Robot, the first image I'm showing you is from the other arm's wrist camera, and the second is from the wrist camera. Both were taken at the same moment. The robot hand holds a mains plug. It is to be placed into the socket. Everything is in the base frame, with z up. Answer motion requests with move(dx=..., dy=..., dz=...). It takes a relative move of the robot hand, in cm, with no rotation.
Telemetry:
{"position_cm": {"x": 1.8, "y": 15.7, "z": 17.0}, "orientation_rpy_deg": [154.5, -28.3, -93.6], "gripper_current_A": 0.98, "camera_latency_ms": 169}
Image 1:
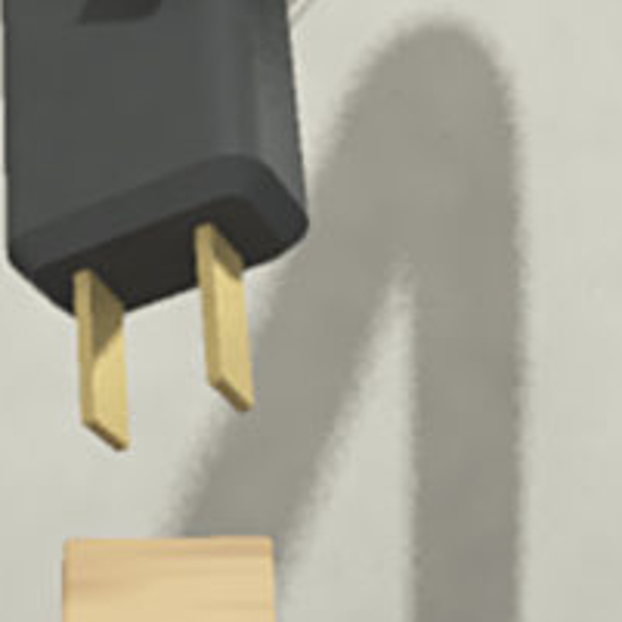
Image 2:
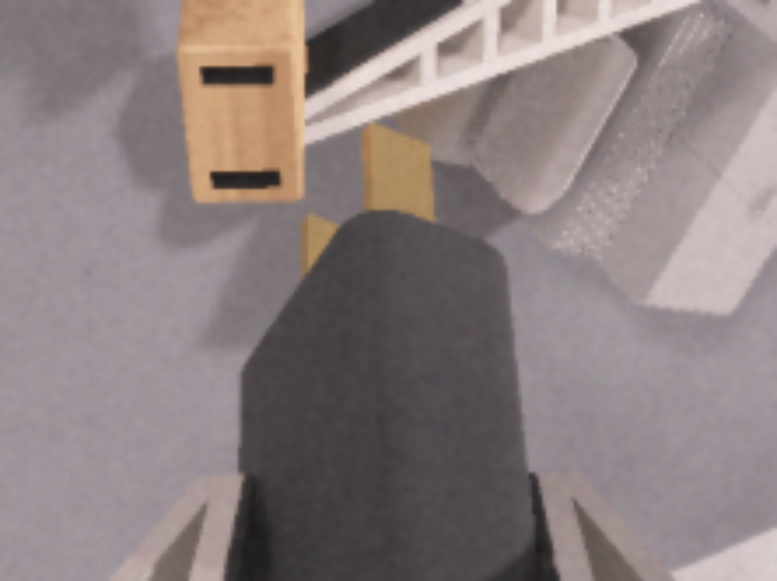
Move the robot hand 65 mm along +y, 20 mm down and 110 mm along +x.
move(dx=11.0, dy=6.5, dz=-2.0)
